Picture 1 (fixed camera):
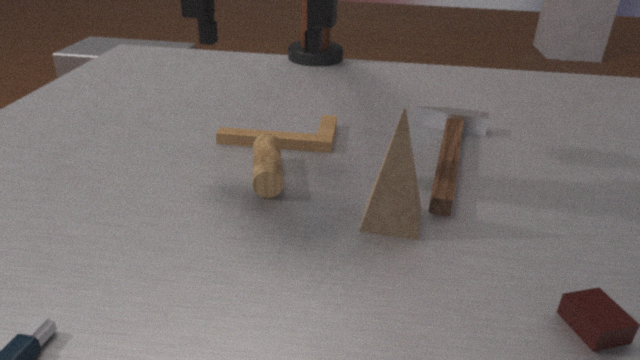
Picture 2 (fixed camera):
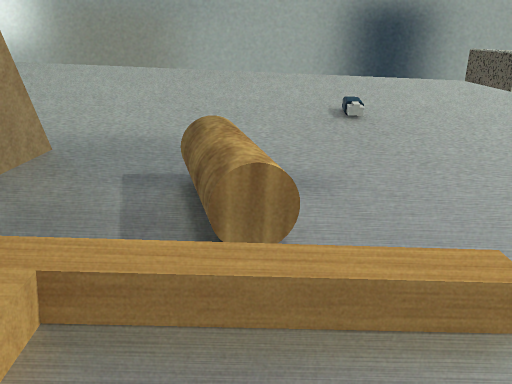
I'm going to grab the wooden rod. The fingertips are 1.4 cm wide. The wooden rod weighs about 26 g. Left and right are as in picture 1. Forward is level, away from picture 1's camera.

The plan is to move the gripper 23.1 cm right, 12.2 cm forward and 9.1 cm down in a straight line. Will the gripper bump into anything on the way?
No.
